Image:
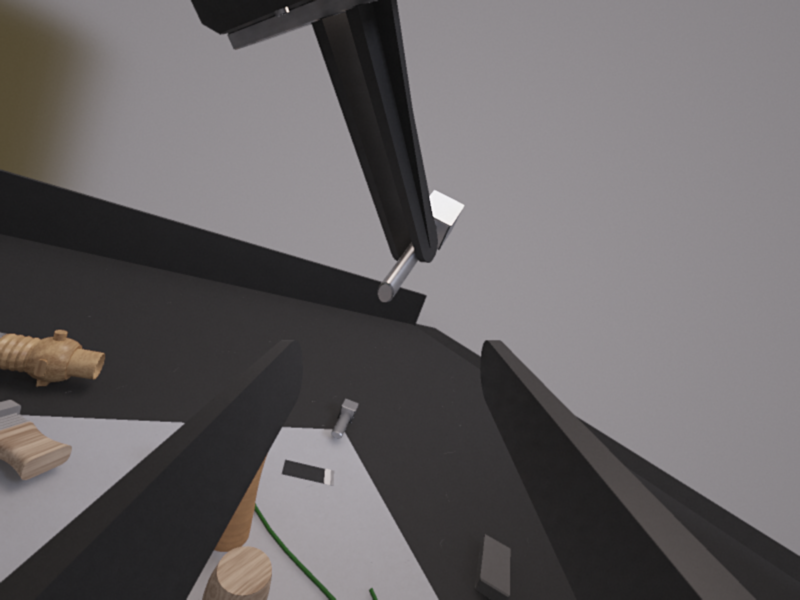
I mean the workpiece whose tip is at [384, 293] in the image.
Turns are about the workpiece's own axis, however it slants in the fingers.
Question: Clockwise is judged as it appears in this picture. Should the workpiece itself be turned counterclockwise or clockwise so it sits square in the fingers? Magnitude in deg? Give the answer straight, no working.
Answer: Counterclockwise, 31.6°
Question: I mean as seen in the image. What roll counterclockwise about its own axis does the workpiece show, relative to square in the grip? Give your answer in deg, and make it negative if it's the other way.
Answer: -31.6
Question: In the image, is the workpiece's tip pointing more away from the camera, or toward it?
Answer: Toward
